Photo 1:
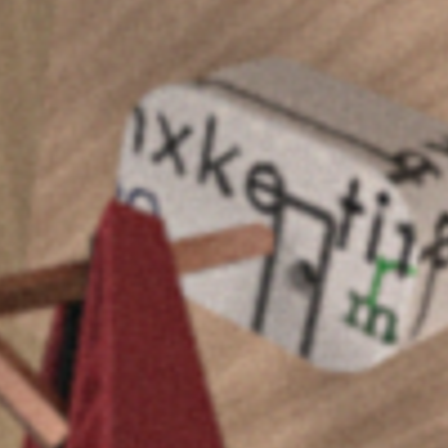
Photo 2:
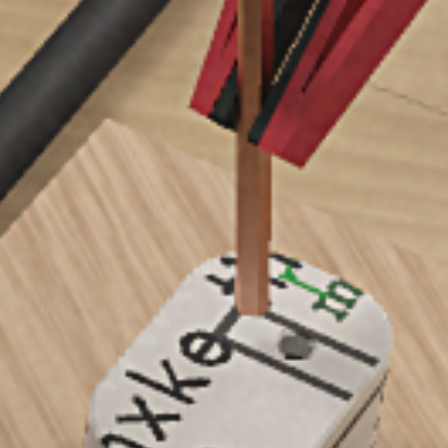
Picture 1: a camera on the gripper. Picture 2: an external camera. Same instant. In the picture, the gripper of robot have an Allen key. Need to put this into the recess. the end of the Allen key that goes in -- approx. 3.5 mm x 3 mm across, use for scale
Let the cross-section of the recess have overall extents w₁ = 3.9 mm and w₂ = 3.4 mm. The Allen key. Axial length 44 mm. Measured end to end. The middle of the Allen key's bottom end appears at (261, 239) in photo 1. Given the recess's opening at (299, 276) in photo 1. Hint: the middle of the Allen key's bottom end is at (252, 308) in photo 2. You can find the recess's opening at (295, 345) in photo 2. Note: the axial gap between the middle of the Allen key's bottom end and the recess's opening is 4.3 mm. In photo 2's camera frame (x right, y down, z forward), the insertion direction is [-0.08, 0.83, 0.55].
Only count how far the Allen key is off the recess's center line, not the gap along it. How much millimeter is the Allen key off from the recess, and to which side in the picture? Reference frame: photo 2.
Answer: 5 mm to the left
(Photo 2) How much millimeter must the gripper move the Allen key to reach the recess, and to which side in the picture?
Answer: 5 mm to the right
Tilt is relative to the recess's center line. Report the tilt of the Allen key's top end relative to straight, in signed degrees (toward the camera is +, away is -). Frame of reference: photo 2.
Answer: -3.3°
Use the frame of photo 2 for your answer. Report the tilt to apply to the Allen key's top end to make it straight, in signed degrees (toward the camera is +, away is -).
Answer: +3.3°
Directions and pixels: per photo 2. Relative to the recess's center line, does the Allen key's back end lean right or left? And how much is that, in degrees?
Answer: 7.0° left
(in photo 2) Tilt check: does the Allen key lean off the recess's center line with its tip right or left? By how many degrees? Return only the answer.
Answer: 7.0° right
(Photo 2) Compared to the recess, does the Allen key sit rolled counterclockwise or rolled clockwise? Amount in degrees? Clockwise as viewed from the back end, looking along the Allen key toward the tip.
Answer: Unclear from this view: somewhere between 20.0° clockwise and 13.0° counterclockwise. A closer look or another angle would help.
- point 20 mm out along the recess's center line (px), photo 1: (165, 335)
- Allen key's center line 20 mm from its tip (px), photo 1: (128, 269)
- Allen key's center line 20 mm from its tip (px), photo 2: (254, 142)
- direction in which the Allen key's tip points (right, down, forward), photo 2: [0.03, 0.87, 0.49]
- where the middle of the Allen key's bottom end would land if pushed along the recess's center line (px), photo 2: (246, 340)
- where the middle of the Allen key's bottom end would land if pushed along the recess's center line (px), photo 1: (288, 228)
